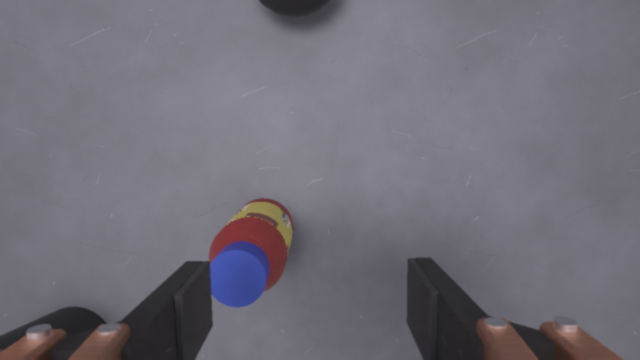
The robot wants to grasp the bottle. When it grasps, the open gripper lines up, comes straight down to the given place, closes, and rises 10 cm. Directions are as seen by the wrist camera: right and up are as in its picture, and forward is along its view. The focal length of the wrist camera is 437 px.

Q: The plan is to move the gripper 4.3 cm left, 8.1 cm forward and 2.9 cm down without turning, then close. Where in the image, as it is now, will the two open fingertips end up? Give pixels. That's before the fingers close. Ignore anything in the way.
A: (169, 308) and (296, 306)

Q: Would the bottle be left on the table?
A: Yes
